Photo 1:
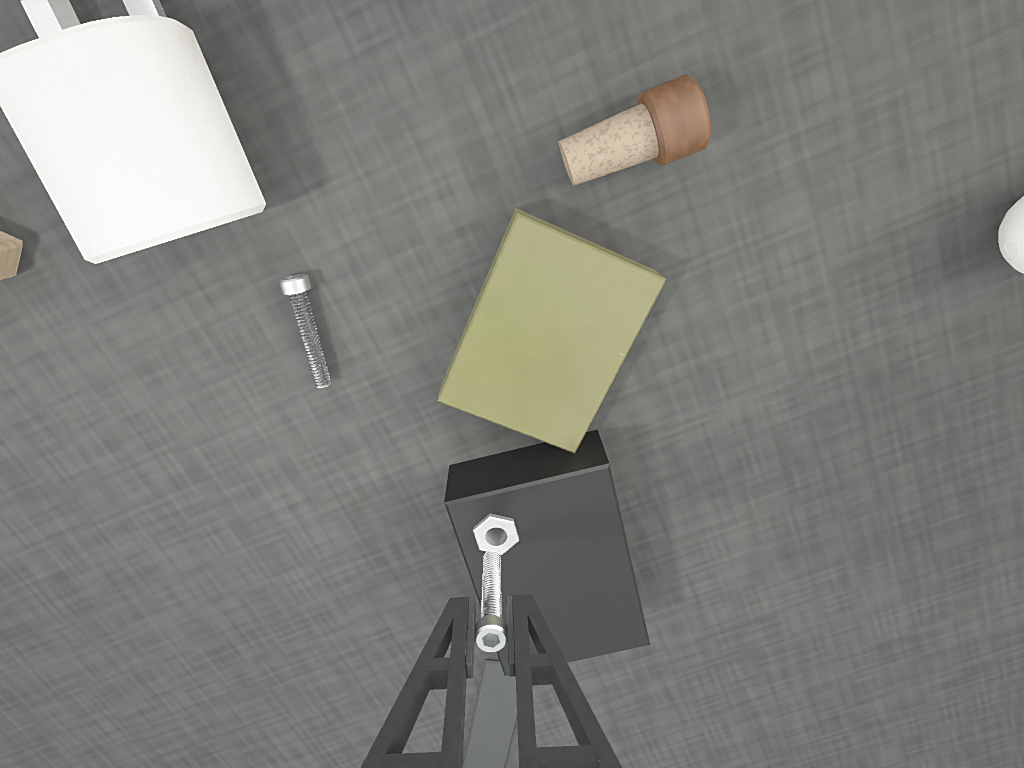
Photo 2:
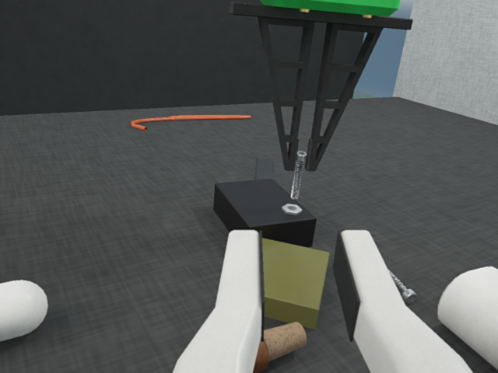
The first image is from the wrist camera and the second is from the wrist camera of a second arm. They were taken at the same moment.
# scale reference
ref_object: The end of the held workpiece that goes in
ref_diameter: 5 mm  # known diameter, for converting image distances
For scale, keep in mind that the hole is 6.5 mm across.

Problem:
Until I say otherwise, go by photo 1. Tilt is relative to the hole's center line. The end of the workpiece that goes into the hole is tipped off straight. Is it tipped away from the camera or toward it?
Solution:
away

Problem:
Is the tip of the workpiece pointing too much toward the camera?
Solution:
No

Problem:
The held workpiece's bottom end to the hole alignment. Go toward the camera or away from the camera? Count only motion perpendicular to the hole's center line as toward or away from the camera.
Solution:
Toward
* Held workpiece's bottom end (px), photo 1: [492, 557]
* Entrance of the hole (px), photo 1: [496, 536]
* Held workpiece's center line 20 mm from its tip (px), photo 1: [491, 604]
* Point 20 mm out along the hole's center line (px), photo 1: [496, 583]
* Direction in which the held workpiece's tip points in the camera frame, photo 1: [-0.02, -0.32, 0.95]
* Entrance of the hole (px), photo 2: [292, 207]
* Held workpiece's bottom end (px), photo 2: [294, 197]
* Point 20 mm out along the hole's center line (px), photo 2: [295, 180]
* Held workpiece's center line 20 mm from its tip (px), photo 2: [298, 170]
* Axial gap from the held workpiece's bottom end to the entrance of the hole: 6.6 mm
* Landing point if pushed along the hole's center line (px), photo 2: [293, 206]
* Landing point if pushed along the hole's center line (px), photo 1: [492, 542]

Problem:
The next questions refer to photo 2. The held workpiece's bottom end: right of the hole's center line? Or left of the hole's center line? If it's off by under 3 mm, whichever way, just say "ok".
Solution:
ok

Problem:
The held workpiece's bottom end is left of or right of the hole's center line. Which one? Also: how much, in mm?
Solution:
0.5 mm right

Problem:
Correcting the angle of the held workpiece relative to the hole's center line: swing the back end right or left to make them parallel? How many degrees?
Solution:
1° left
